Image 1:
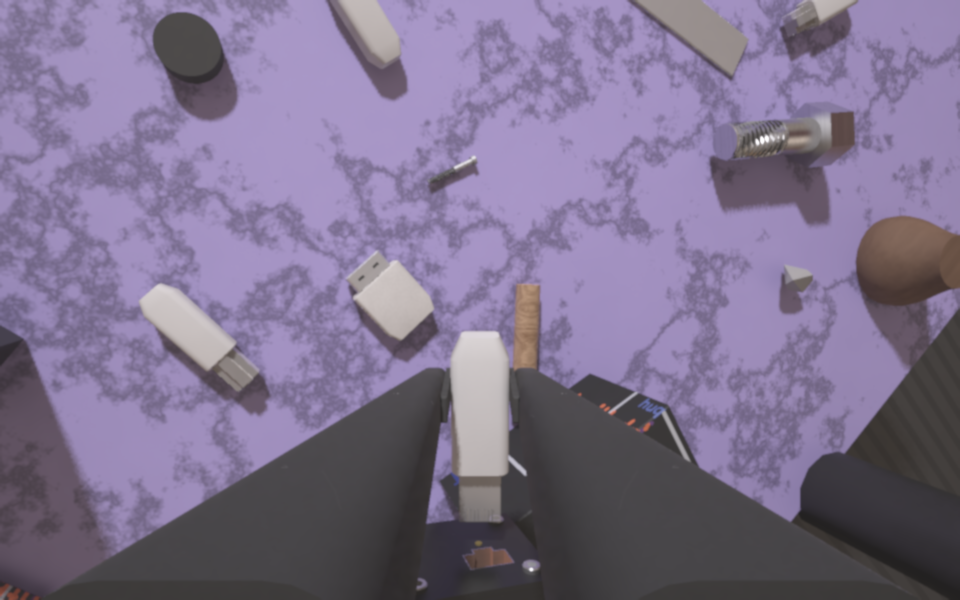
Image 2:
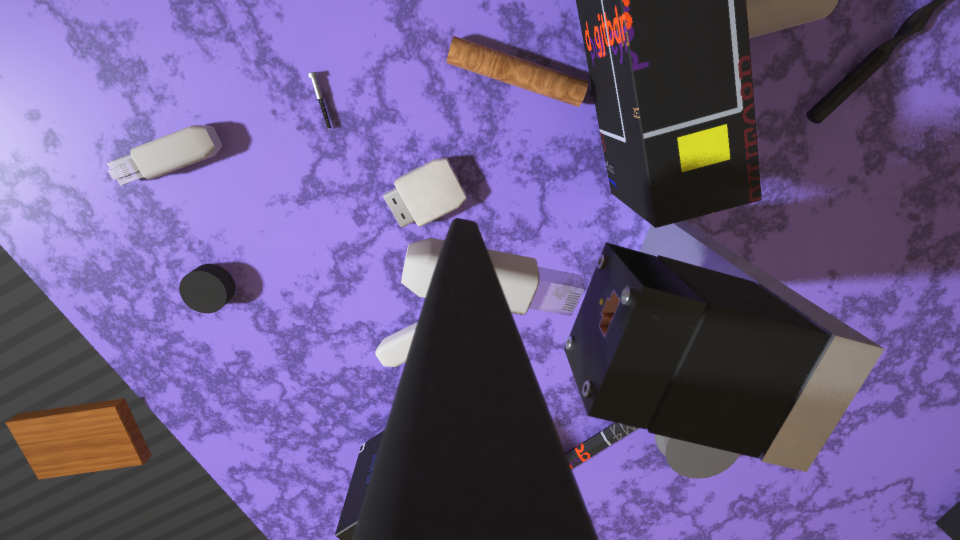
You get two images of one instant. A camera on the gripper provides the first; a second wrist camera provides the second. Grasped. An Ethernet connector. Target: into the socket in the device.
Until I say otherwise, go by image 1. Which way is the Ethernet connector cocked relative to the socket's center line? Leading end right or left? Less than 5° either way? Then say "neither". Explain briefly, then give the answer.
Leading end at x=480, y=516
50 mm back along its center line: x=480, y=347
If it were straight, that would be at x=483, y=344
The difference has a component of 3.2 px left
At about 3.6 px/mm, that's 3.2 / 3.6 = 0.9 mm
Its rear end leans asin(0.9 / 50) = 1° that way, so its leading end points right
Final answer: neither

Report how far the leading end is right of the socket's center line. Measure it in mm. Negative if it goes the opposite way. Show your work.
Leading end at x=480, y=516, socket at x=488, y=559
Gap along the axis ≈ 8.7 mm
Pushed straight in, it lands at x=479, y=545
Its miss has a component of 9.1 px left
Scale that way ≈ 3.53 px/mm
Offset = 9.1 / 3.53 = 2.6 mm
Final answer: -2.6

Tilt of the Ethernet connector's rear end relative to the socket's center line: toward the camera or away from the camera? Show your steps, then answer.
Leading end at x=480, y=516
50 mm back along its center line: x=480, y=347
If it were straight, that would be at x=483, y=344
The difference has a component of 2.4 px toward the camera
At about 0.57 px/mm, that's 2.4 / 0.57 = 4.2 mm
Its rear end leans asin(4.2 / 50) = 5° that way, so its leading end points away from the camera
Final answer: toward

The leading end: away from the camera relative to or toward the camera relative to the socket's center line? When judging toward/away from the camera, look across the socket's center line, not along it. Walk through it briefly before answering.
Image 1: leading end at x=480, y=516, socket at x=488, y=559
Image 2: leading end at x=576, y=295, socket at x=609, y=313
Let g be the gap along the axis, d the offset away from image 1's camera, and s the offset to the right in image 1
s ≈ -2.6 mm
In image 1 it looks 11.2 mm out along the axis: 0.88 g + 0.48 d = 11.2
In image 2 it looks -2.7 mm across the axis (down is positive): -0.64 d - 0.77 s = -2.7
Solving: g = 8.7 mm, d = 7.3 mm
Final answer: away

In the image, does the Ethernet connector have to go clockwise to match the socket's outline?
No.

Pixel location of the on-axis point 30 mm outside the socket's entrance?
x=490, y=453

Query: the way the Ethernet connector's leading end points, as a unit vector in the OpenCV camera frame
[0.00, 0.99, 0.16]

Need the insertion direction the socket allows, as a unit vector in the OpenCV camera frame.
[-0.02, 1.00, 0.08]

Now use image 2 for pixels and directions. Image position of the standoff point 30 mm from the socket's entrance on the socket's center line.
x=513, y=288

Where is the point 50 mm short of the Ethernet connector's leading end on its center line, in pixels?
x=417, y=265

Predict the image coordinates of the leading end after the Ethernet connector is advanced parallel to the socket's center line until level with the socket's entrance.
x=602, y=302

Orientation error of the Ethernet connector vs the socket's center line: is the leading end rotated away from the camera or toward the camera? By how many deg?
away, 3°

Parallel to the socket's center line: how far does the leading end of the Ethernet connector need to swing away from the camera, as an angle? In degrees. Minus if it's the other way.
-3
